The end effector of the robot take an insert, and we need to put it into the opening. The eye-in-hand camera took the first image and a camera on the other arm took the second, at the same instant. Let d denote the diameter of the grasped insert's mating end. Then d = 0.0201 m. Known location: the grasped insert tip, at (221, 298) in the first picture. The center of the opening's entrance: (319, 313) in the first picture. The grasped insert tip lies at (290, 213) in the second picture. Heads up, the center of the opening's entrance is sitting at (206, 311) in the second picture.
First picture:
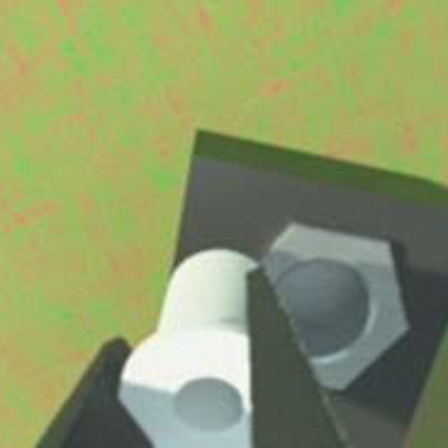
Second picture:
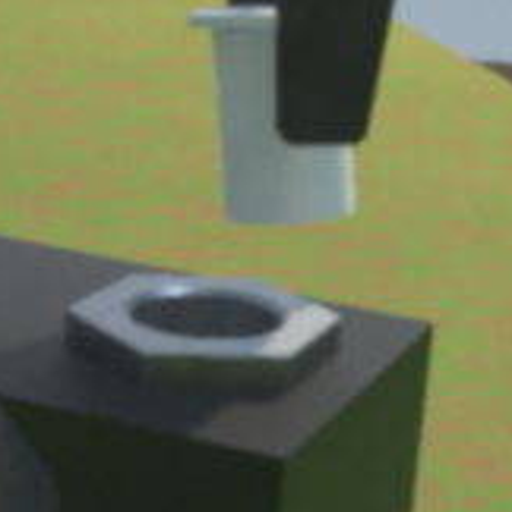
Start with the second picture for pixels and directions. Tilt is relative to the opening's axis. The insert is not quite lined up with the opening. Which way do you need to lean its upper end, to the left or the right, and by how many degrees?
To the right, 8.4°
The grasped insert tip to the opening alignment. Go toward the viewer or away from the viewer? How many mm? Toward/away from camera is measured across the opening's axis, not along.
toward, 19.3 mm
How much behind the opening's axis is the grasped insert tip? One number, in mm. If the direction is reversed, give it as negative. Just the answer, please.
19.3
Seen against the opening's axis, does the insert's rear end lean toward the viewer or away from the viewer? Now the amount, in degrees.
away, 5.5°
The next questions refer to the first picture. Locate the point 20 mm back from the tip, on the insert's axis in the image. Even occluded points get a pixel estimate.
(214, 359)
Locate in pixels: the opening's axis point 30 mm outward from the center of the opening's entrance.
(345, 380)
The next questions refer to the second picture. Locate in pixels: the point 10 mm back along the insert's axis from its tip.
(286, 150)
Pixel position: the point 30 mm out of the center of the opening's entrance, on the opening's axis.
(221, 111)
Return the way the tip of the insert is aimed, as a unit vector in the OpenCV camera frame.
[0.04, 0.97, 0.22]
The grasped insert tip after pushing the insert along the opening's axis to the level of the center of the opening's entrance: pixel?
(284, 278)
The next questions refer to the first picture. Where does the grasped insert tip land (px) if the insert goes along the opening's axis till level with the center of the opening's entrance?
(220, 279)
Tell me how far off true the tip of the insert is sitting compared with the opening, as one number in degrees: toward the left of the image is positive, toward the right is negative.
-5.9°
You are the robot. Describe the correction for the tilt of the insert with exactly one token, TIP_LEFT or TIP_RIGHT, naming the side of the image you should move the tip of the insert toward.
TIP_LEFT
